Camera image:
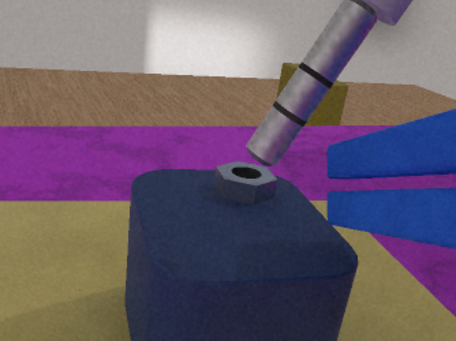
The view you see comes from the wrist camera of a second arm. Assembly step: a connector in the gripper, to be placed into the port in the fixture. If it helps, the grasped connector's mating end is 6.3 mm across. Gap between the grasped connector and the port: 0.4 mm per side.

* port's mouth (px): [246, 172]
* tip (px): [258, 159]
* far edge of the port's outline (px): [247, 167]
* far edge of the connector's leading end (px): [258, 156]
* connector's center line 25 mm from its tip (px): [345, 32]
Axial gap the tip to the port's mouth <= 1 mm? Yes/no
no
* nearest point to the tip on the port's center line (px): [254, 119]
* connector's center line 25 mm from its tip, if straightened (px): [283, 7]
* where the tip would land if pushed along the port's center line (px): [247, 223]
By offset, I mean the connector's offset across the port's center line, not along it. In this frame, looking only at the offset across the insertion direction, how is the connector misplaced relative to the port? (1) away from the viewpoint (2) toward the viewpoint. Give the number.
2
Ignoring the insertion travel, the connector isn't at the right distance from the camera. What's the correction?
Move it farther from the camera.
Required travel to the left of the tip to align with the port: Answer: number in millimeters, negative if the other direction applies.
1.9
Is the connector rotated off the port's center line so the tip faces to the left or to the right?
left
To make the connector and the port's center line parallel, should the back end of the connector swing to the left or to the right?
left
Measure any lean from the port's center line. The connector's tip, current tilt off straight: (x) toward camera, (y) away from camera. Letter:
x
